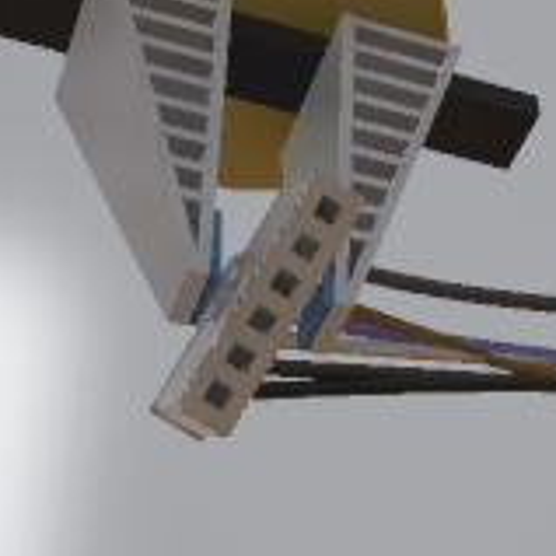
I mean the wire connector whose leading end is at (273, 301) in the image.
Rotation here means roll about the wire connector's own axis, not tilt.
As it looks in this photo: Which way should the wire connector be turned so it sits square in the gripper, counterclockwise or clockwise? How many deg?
20° counterclockwise
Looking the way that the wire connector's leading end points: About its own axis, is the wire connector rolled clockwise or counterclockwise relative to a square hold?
Counterclockwise
